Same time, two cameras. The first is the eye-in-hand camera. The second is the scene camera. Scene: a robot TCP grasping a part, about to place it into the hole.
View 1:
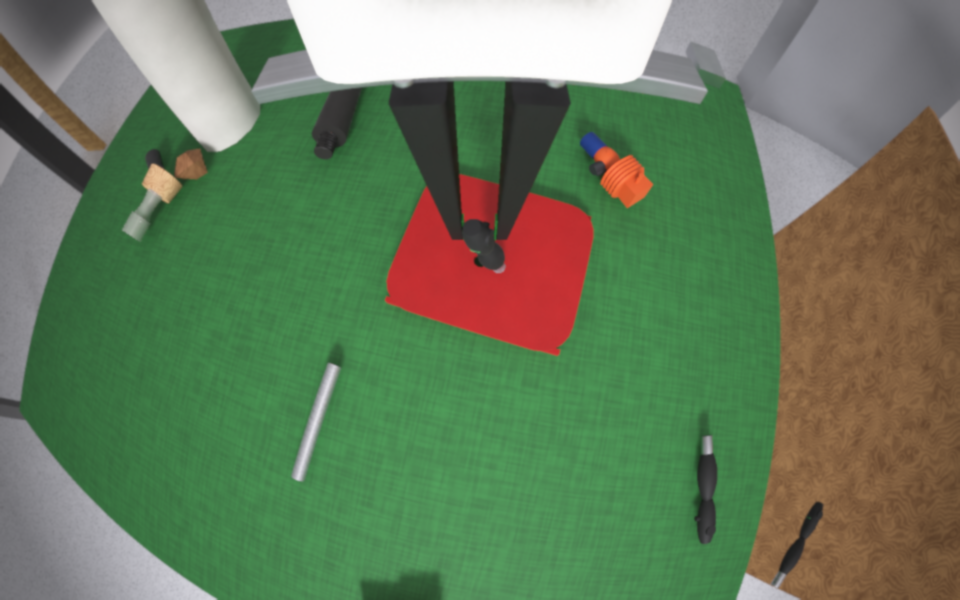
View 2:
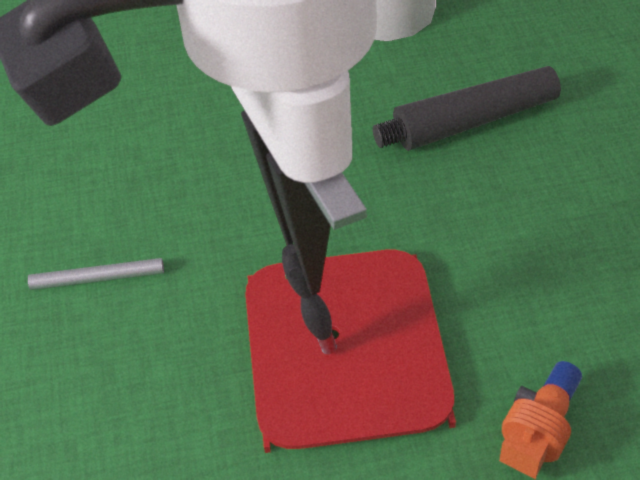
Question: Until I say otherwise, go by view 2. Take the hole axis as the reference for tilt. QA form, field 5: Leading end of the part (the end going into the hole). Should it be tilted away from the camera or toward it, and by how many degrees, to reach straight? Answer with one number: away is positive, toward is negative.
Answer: 7.9°

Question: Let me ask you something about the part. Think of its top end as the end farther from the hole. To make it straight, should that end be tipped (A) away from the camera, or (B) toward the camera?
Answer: B

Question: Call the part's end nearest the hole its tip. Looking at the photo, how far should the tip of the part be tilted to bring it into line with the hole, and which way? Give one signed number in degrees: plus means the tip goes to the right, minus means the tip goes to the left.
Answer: -12.1°

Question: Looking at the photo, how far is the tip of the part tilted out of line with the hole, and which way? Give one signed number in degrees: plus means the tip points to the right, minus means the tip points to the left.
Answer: 12.1°

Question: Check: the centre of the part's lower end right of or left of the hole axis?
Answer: left

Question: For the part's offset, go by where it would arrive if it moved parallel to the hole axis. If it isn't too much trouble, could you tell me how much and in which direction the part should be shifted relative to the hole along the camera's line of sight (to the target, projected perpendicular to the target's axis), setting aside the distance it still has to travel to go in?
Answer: 12 mm away from the camera
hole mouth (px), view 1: (481, 259)
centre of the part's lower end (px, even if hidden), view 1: (498, 266)
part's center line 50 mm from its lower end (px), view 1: (483, 243)
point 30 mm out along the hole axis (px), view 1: (481, 238)
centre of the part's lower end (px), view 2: (329, 348)
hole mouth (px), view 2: (331, 332)
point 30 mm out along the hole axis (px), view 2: (328, 299)
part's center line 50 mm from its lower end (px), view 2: (303, 284)
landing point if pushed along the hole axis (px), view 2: (330, 351)
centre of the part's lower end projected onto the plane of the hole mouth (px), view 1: (498, 268)
